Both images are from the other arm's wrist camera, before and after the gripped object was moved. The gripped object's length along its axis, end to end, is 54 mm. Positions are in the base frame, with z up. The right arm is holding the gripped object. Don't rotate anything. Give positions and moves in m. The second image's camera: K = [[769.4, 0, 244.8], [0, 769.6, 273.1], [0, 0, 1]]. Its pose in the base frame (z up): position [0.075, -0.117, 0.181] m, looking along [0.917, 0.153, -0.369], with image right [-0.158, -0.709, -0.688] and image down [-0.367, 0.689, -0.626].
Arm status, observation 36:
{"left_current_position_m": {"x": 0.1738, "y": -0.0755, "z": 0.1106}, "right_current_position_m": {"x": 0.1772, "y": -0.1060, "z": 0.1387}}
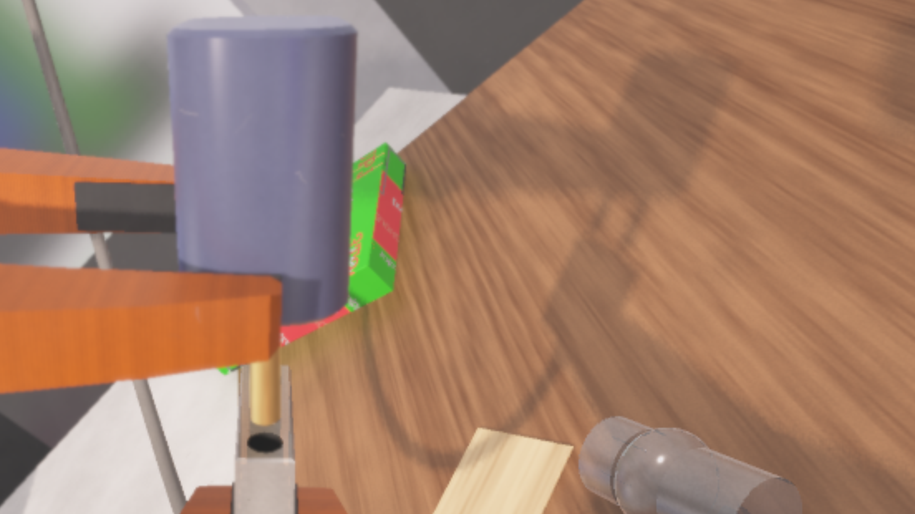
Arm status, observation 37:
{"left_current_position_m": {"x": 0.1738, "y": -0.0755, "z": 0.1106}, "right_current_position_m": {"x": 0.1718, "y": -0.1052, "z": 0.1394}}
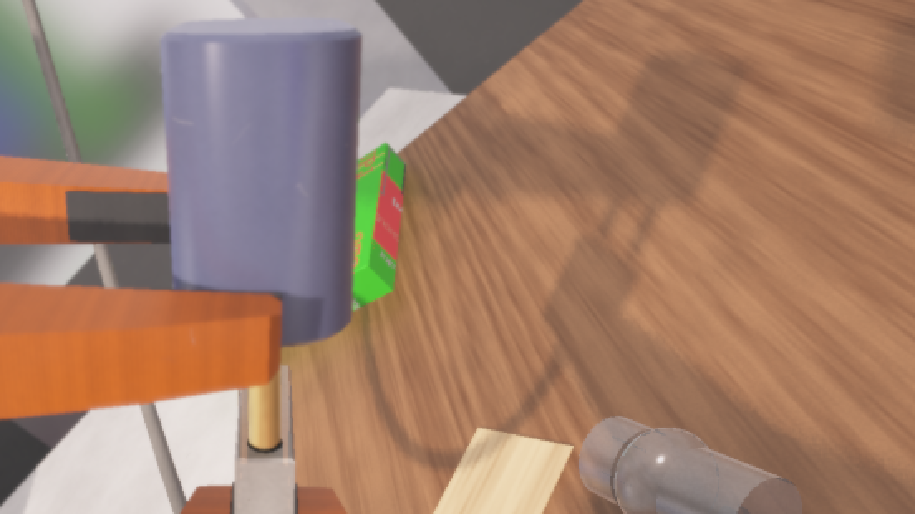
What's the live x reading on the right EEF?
0.1718
